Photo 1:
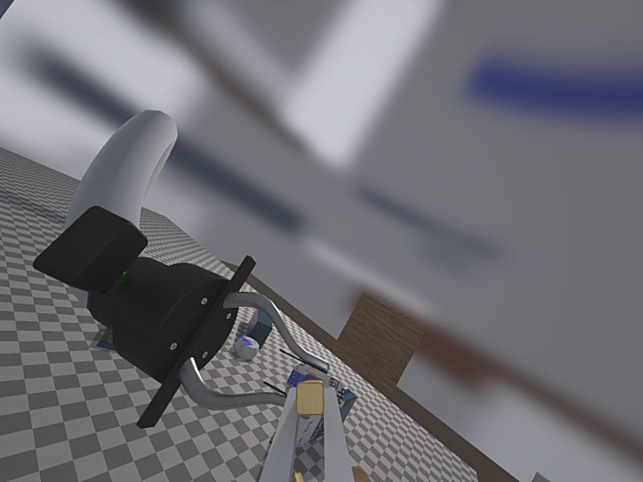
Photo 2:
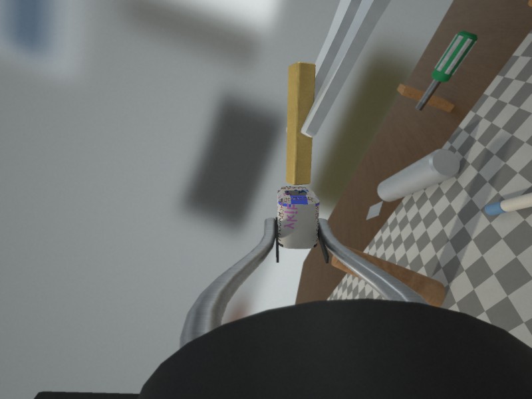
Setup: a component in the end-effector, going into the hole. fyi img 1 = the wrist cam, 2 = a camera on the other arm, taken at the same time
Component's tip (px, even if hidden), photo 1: (314, 390)
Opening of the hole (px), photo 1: (311, 386)
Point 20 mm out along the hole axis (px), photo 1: (310, 388)
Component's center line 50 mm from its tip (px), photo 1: (310, 396)
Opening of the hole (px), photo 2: (296, 192)
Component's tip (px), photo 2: (297, 183)
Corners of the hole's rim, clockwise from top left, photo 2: (284, 190), (305, 190), (308, 195), (285, 195)
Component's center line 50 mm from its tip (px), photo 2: (301, 82)
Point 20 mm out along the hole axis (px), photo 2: (297, 154)
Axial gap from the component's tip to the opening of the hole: 5 mm
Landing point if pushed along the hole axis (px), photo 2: (297, 191)
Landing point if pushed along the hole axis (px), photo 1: (314, 390)
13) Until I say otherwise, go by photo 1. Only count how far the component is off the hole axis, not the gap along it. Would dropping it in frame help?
No
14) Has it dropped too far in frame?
Yes
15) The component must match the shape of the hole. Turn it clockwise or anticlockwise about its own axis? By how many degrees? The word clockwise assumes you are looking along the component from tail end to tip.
Clockwise, 24°
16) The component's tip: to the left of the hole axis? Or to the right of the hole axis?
Right
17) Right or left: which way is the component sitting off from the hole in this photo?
right
